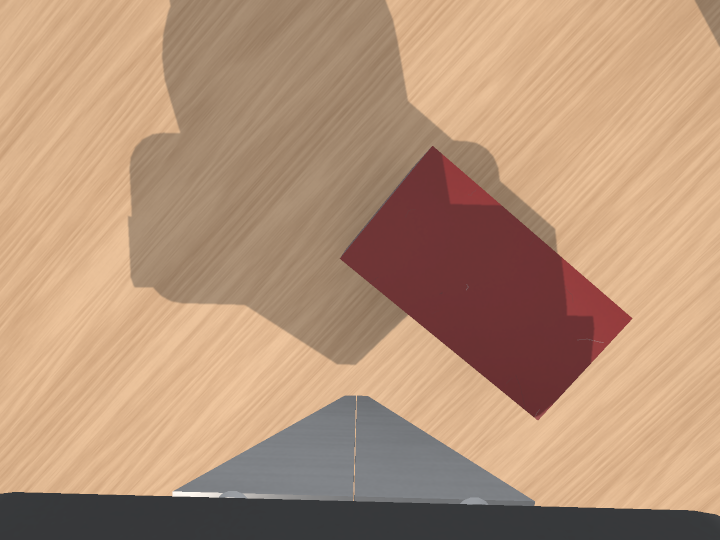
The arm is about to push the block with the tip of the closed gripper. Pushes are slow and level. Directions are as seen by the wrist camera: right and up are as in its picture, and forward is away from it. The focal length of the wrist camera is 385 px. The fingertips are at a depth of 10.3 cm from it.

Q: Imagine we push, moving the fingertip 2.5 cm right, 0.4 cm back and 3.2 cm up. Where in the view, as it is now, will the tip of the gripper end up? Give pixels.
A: (453, 304)

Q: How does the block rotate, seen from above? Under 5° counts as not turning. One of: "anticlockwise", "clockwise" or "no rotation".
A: no rotation
